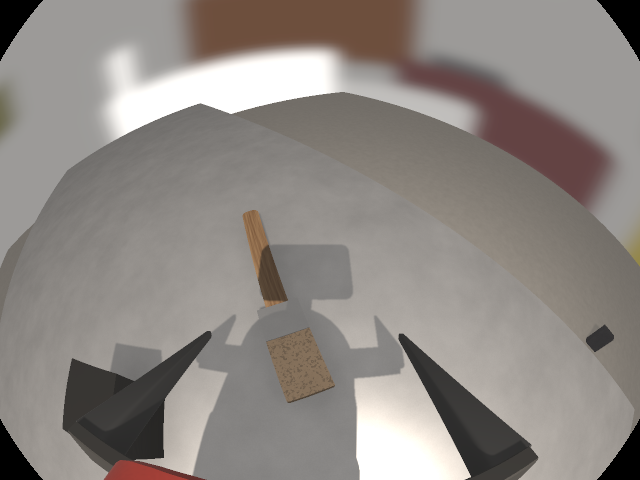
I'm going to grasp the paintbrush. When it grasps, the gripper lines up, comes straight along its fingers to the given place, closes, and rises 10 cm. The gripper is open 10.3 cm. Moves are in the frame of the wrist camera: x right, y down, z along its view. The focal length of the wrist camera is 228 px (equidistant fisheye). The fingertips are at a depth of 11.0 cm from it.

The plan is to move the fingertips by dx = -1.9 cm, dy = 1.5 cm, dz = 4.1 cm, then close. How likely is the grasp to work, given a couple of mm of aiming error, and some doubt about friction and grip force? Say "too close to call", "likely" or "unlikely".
too close to call
